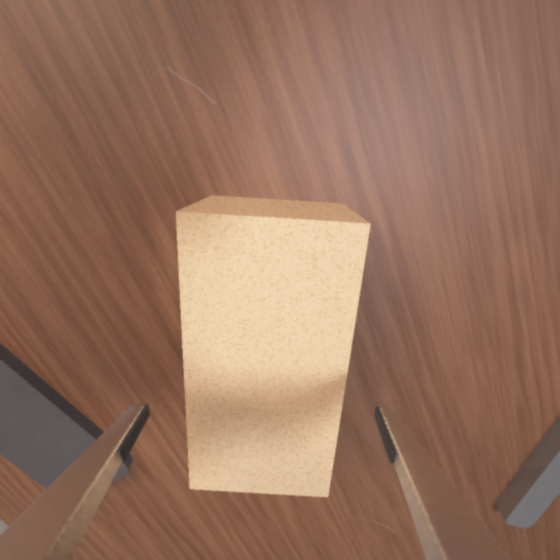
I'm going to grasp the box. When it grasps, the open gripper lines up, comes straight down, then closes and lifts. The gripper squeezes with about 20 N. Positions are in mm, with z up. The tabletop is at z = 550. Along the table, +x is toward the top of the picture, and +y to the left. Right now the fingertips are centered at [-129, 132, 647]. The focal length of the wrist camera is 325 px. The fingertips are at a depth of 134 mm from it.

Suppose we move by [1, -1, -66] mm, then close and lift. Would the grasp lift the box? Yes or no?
Yes

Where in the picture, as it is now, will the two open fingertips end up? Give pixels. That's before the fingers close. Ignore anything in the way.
[194, 329] and [349, 330]

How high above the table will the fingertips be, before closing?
31 mm

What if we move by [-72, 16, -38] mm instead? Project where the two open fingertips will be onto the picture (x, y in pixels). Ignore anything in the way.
[165, 459] and [319, 461]

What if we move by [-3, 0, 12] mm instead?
[138, 437] and [381, 440]

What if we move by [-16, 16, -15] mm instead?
[132, 413] and [328, 415]

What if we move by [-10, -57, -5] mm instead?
[285, 420] and [500, 422]

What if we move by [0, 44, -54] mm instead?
[111, 340] and [273, 341]

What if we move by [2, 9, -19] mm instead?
[146, 375] and [345, 377]

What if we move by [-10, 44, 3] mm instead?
[45, 431] and [266, 434]

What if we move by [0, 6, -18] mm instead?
[151, 381] and [351, 383]
